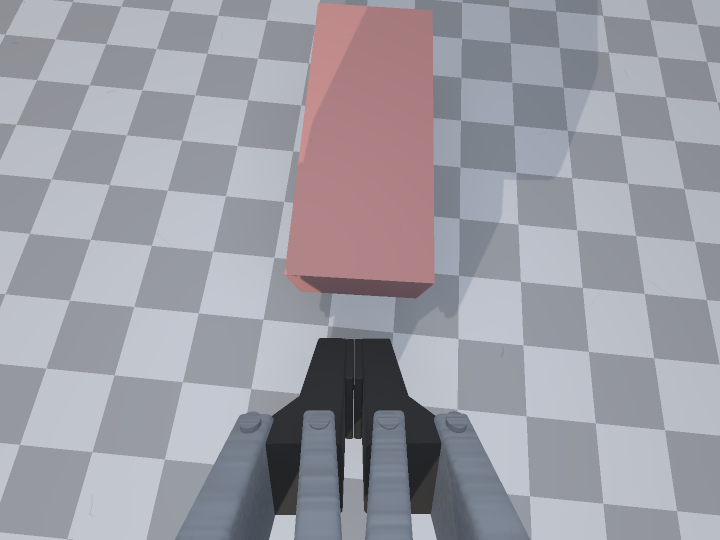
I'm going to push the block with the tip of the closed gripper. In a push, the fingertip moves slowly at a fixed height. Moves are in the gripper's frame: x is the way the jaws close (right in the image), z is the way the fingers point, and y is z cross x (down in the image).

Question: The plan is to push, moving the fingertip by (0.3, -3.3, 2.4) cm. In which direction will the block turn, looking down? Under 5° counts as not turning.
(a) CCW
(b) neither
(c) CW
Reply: b

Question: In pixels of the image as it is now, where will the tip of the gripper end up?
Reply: (361, 256)

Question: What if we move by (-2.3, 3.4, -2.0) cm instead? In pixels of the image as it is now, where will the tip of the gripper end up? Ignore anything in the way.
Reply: (282, 491)
